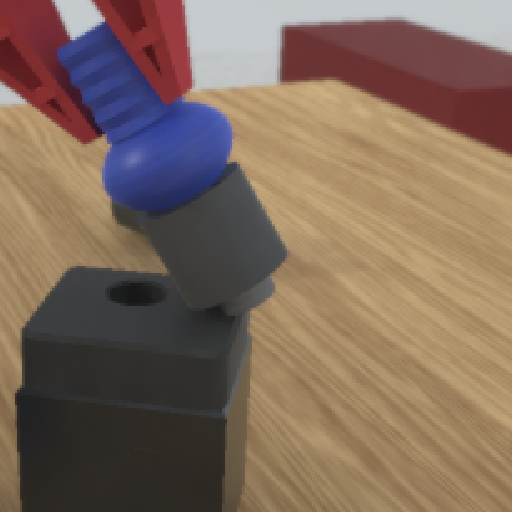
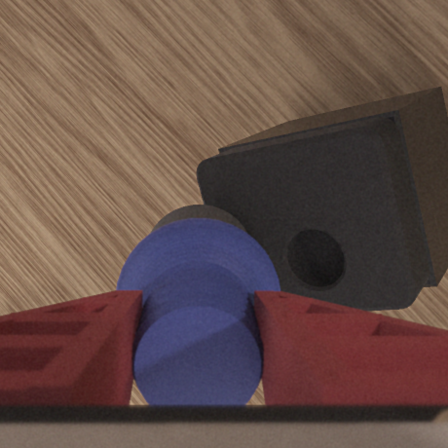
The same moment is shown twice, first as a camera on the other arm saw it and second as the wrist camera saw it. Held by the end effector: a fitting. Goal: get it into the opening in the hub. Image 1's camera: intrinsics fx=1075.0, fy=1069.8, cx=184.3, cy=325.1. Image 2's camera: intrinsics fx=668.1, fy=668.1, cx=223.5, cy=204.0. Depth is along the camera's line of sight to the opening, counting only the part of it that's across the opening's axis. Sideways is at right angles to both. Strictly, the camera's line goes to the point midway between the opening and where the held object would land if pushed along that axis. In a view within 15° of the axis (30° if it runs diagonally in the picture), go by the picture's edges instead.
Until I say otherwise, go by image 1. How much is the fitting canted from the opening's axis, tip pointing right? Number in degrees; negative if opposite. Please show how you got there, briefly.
Tip at [250, 300]
50 mm back along its center line: [130, 93]
If it were straight, that would be at [264, 64]
The difference has a component of 132.8 px left
At about 5.13 px/mm, that's 132.8 / 5.13 = 25.9 mm
Its rear end leans asin(25.9 / 50) = 31° that way, so its tip points right
Answer: 31

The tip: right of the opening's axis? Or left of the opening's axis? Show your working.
Tip at [250, 300], opening at [137, 292]
Gap along the axis ≈ 3.2 mm
Pushed straight in, it lands at [250, 314]
Its miss has a component of 113.4 px right
Scale that way ≈ 4.61 px/mm
Offset = 113.4 / 4.61 = 24.6 mm
Answer: right

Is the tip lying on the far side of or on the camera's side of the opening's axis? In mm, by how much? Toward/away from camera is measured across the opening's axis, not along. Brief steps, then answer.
Image 1: tip at [250, 300], opening at [137, 292]
Image 2: tip at [199, 252], opening at [314, 259]
Let g be the gap along the axis, d the offset away from image 1's camera, and s the offset to the right in image 1
s ≈ 24.6 mm
In image 1 it looks -1.6 mm out along the axis: 0.91 g + 0.41 d - 0.02 s = -1.6
In image 2 it looks -18.3 mm across the axis (down is positive): 0.92 d - 0.38 s = -18.3
Solving: g = 3.2 mm, d = -9.7 mm
Answer: camera's side, 9.7 mm

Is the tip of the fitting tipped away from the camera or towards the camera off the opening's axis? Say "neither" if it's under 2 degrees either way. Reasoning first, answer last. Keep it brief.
If it were straight, the fitting would be seen about 66° from end-on
It's seen about 73° from end-on
Its rear end leans 73 - 66 = 7° away from the camera, so its tip points towards the camera
Answer: towards
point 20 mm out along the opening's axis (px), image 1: [137, 207]
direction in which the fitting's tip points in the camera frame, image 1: [0.50, 0.82, 0.28]
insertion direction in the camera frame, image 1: [-0.02, 0.90, 0.44]
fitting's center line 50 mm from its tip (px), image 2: [198, 329]
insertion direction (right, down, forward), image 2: [0.48, -0.26, 0.84]
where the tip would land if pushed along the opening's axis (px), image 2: [206, 248]
